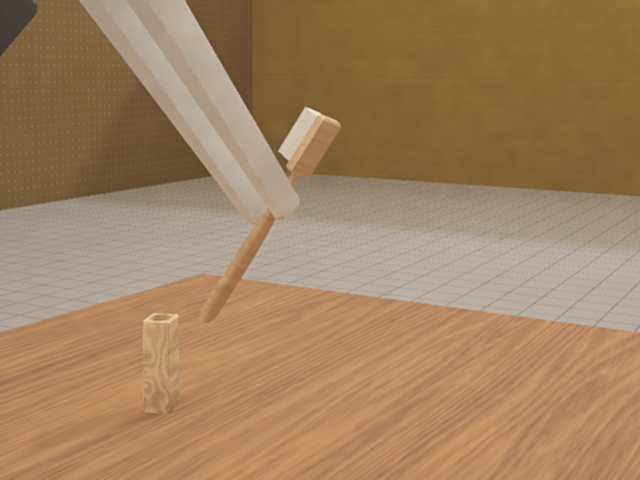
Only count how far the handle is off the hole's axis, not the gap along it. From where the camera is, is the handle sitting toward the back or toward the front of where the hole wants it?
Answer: front
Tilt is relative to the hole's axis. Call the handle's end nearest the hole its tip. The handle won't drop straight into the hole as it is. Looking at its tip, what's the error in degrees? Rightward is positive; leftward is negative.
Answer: -30°
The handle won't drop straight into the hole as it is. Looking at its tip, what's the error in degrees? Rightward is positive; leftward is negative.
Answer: -30°
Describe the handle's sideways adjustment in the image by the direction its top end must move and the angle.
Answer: Left, 30°
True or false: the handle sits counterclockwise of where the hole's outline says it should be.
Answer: False.
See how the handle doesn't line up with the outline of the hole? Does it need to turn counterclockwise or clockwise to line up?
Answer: counterclockwise
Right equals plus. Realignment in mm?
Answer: -18.6 mm
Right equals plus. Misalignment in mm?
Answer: 18.6 mm
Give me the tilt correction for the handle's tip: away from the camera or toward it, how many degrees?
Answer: Toward the camera, 12°
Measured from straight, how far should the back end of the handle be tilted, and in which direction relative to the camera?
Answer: 12°, away from the camera
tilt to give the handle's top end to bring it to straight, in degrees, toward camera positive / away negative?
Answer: -12°
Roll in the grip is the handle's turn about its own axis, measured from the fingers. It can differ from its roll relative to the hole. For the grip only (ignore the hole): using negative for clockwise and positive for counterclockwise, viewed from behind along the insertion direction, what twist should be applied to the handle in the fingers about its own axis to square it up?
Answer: -11°
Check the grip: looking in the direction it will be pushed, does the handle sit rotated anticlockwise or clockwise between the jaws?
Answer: It sits rotated anticlockwise between the jaws.
